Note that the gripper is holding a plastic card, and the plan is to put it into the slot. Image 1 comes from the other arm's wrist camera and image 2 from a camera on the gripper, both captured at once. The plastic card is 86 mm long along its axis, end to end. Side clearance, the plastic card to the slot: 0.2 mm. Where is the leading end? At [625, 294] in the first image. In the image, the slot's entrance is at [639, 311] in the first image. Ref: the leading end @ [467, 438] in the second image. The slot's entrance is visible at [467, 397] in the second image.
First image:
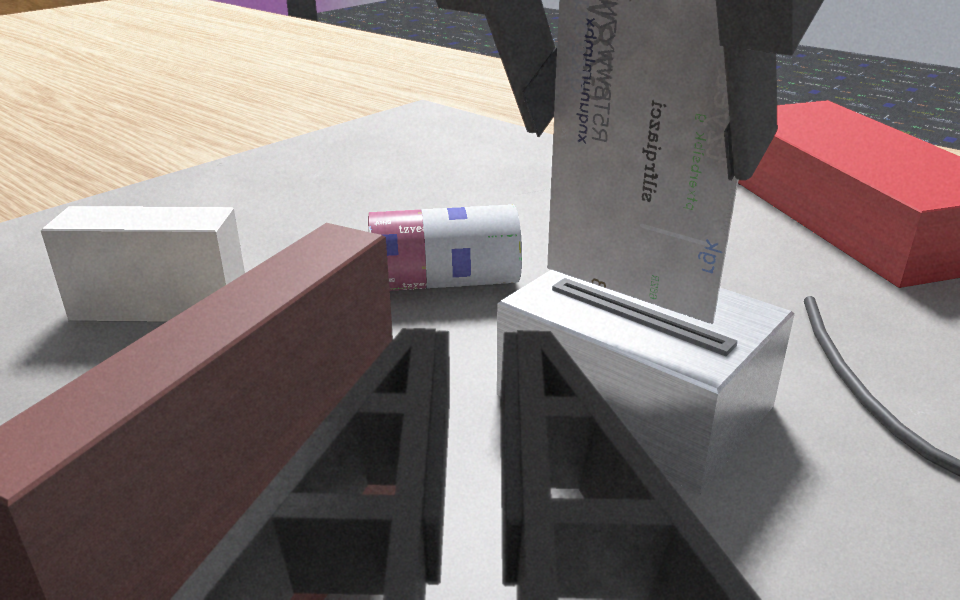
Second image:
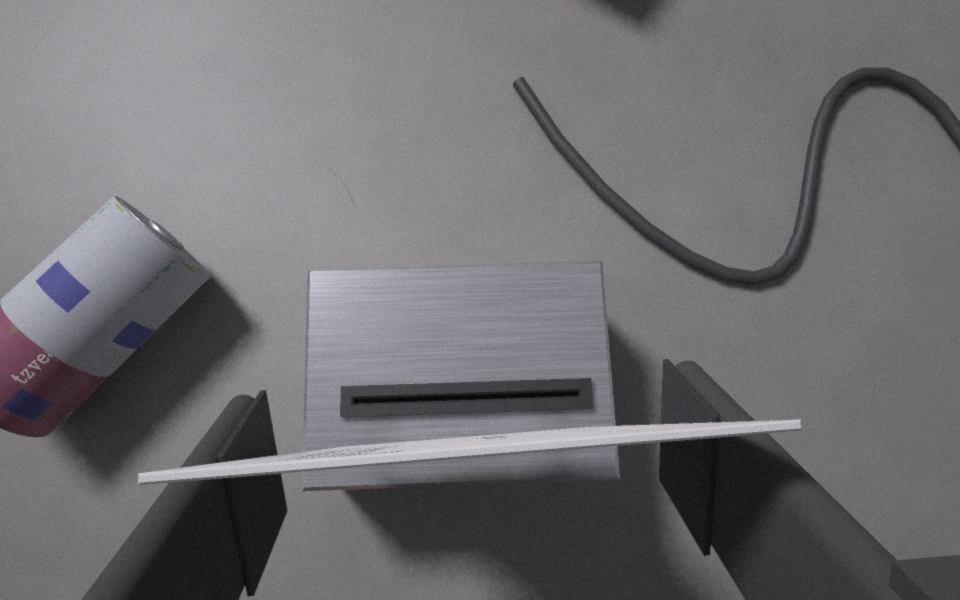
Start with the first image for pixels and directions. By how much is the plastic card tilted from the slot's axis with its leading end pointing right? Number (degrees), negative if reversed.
-0.2
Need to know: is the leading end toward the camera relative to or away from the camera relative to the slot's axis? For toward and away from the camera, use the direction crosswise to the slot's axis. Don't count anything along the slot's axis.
Toward
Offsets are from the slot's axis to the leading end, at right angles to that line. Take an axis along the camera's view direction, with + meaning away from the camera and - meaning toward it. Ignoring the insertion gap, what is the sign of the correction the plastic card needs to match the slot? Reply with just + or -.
+
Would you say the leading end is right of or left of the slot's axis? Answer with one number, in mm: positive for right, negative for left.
-4.6
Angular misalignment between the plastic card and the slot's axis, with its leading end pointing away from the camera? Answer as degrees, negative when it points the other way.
0.3
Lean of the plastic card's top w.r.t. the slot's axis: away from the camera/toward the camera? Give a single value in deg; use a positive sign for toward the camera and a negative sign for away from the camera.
0.3
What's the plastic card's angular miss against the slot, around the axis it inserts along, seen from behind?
2.5 degrees counterclockwise
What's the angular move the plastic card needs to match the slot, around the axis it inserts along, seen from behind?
2.5 degrees clockwise
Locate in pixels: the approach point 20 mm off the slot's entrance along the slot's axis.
[645, 253]
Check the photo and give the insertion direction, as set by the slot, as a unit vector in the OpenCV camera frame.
[0.00, 0.87, 0.50]
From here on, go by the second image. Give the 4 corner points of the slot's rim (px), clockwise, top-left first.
[357, 398], [575, 391], [575, 396], [357, 403]
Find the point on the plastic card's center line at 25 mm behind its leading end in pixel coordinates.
[469, 440]
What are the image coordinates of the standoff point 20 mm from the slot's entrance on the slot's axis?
[467, 391]
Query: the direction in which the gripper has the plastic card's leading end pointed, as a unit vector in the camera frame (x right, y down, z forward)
[-0.03, 0.21, 0.98]
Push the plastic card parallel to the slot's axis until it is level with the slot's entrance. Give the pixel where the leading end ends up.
[467, 438]
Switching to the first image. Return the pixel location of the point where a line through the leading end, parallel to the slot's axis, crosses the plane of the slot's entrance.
[622, 323]
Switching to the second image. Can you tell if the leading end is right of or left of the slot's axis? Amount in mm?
0.1 mm right
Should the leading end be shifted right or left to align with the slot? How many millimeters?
0.1 mm left
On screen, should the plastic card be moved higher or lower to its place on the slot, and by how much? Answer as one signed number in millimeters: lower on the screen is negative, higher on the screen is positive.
+9.6 mm
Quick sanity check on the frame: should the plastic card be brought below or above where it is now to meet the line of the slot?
Above
